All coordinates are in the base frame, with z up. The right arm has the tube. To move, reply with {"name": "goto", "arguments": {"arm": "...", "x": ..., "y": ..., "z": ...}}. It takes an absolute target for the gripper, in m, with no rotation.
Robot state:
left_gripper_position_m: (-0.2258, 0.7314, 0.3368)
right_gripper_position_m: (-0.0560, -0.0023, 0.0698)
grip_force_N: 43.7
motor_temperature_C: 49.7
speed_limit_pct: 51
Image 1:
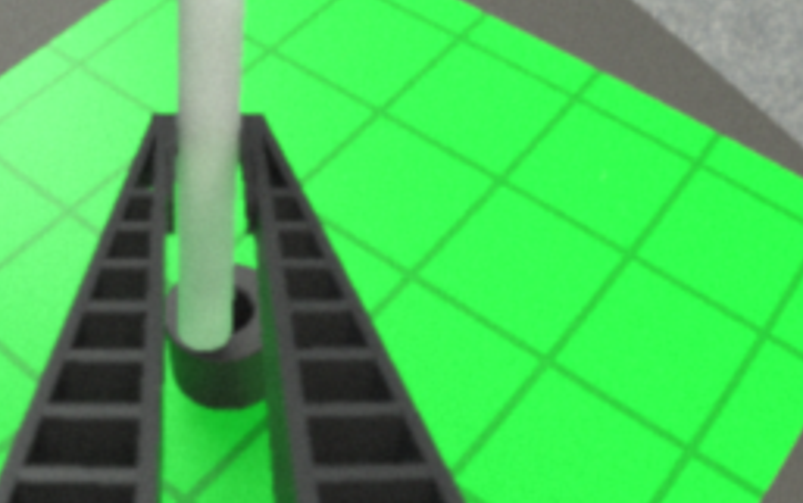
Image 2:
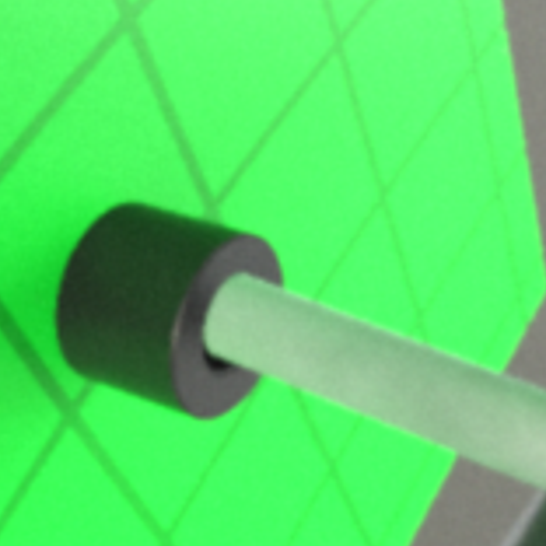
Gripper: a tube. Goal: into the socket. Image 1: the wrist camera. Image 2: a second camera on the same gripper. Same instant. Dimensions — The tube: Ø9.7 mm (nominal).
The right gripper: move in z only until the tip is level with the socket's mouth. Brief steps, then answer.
Now at (-0.0560, -0.0023, 0.0698)
Move by (0.0000, 0.0000, -0.0037)
x: -0.0560 + 0.0000 = -0.0560
y: -0.0023 + 0.0000 = -0.0023
z: 0.0698 - 0.0037 = 0.0661
Answer: {"name": "goto", "arguments": {"arm": "right", "x": -0.0560, "y": -0.0023, "z": 0.0661}}

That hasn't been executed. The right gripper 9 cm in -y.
{"name": "goto", "arguments": {"arm": "right", "x": -0.0560, "y": -0.0923, "z": 0.0698}}
